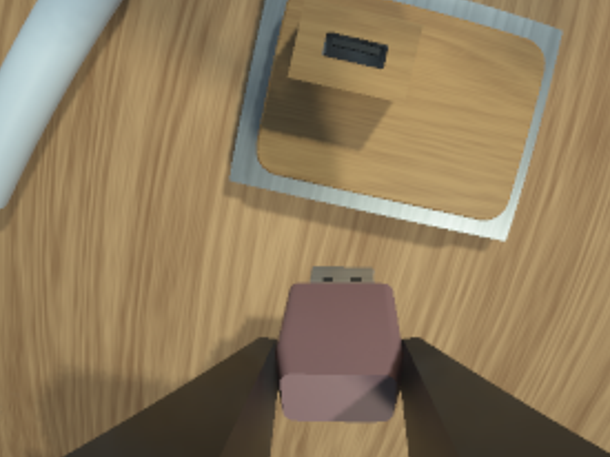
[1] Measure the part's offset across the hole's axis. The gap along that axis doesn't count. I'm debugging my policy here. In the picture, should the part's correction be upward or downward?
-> Upward

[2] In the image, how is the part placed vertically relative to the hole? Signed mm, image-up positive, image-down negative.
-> -44 mm

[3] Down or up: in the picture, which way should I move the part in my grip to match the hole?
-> up

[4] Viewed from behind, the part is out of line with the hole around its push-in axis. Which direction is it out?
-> Counterclockwise

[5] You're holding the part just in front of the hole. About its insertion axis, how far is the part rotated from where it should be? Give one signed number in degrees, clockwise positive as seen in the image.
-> -13°

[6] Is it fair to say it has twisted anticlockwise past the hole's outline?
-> Yes

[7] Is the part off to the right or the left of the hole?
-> It's off to the left.

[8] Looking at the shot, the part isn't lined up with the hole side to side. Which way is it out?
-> Left

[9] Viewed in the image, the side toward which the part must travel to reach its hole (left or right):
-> Right

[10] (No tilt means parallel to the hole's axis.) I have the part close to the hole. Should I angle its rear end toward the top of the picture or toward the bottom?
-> Top
